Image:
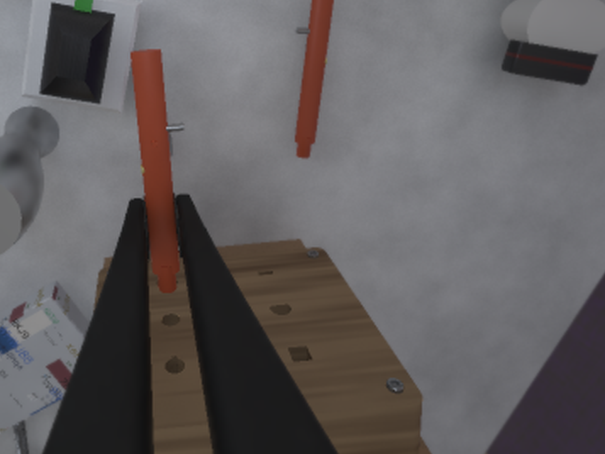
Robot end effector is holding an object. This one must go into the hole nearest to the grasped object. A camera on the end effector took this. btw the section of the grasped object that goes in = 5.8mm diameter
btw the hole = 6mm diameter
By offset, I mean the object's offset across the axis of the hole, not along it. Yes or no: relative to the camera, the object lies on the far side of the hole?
Yes
